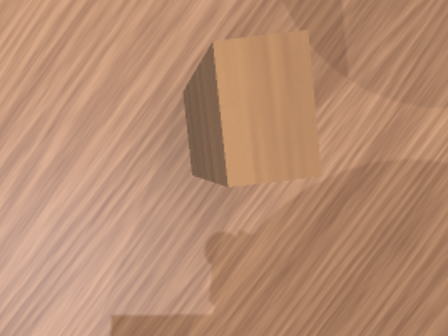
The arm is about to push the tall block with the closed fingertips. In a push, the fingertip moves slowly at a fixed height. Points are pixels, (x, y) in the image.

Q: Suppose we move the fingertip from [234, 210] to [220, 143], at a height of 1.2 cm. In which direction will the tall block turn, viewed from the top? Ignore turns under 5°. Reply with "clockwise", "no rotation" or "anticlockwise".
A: no rotation

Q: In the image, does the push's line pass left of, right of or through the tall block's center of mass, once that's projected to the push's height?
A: Through it

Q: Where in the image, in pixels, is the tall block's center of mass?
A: [234, 122]

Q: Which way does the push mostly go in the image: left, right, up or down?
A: up
